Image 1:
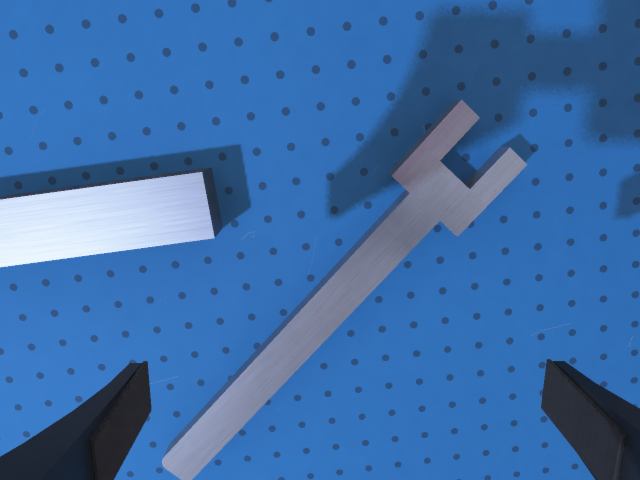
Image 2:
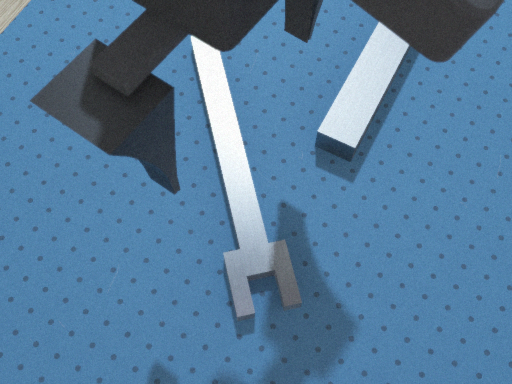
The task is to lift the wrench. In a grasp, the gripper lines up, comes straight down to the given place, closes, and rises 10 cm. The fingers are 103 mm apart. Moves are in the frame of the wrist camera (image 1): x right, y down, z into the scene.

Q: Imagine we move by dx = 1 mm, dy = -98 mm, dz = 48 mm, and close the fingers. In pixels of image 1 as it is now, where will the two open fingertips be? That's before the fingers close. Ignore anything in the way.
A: [197, 71] and [485, 73]

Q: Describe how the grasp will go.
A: The fingers miss it, and close on air.
